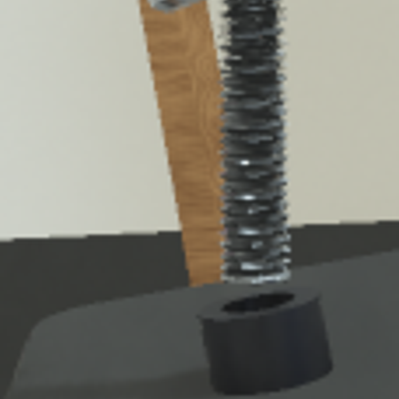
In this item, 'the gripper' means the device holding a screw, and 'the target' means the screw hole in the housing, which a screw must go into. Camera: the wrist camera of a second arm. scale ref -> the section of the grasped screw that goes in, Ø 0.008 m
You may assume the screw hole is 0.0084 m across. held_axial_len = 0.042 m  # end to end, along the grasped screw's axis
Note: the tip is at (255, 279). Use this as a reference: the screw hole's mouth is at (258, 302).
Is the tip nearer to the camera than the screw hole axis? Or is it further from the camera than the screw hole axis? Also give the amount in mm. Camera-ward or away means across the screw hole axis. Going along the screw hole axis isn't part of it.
nearer, 0.7 mm

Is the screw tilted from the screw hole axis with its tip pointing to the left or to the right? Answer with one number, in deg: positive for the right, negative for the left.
-10
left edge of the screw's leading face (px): (220, 279)
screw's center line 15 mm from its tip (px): (253, 143)
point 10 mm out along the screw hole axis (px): (242, 214)
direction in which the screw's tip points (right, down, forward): [0.01, 1.00, -0.01]
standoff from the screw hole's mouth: 2.8 mm
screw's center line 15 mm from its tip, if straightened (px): (230, 146)
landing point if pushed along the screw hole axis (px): (259, 303)
